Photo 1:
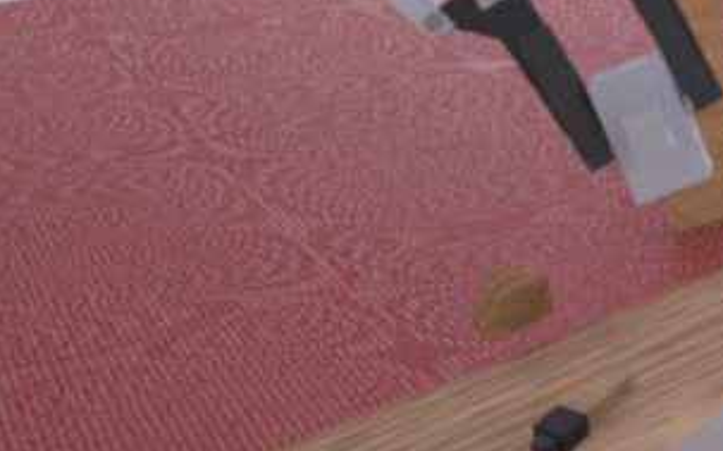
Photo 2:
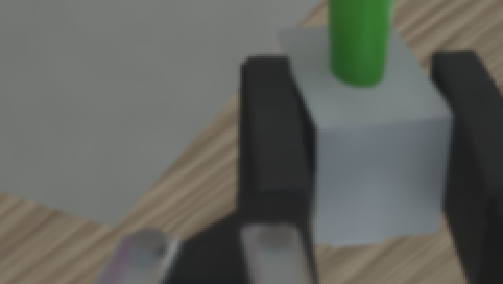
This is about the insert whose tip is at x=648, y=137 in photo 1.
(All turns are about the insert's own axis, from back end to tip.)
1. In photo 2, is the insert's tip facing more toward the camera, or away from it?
Away
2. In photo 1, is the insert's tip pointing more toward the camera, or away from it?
Toward
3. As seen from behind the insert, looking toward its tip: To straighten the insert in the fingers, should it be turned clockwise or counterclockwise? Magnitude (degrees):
Clockwise, 7.8°
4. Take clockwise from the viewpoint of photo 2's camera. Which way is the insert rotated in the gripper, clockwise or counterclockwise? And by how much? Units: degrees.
Counterclockwise, 7.8°
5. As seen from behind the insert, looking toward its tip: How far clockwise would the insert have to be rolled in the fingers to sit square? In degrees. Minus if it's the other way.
+7.8
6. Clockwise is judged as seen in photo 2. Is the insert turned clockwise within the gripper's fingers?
No
